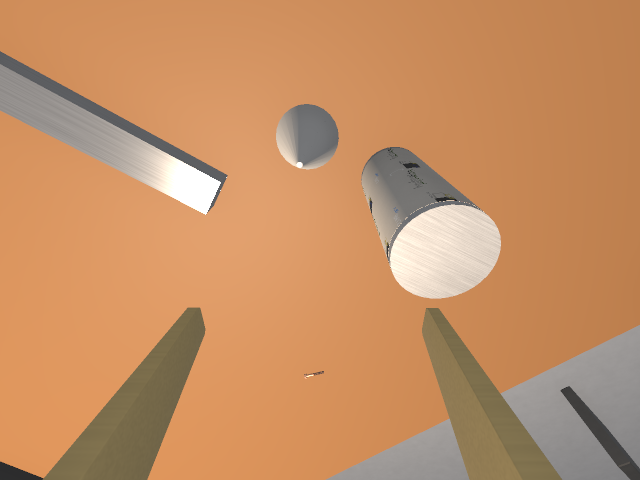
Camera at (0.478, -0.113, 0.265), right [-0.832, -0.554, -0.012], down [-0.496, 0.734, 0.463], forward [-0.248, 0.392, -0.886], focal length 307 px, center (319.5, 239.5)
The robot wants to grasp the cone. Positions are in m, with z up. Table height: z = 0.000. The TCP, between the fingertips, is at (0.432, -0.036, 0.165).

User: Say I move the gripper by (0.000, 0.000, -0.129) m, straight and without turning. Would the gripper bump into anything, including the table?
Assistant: Yes.

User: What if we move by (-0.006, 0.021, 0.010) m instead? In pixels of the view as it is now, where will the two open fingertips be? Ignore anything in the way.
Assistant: (187, 372) and (407, 373)

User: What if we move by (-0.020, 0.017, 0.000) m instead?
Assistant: (229, 361) and (431, 362)
